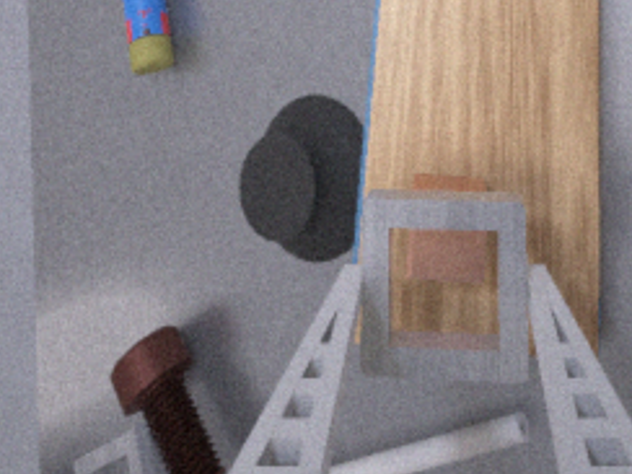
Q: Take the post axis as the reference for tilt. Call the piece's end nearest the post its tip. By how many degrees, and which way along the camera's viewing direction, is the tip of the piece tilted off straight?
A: 6° toward the camera
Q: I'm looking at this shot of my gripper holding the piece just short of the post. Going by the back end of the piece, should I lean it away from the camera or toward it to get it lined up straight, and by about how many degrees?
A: Toward the camera, 6°
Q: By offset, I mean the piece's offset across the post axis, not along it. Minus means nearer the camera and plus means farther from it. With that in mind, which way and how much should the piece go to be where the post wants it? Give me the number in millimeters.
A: -5 mm
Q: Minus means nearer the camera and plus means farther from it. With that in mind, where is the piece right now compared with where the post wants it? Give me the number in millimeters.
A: +5 mm
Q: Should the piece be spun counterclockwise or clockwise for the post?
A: Clockwise
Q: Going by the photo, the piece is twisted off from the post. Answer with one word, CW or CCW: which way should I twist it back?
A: CW
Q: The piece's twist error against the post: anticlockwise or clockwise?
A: The twist error is anticlockwise.
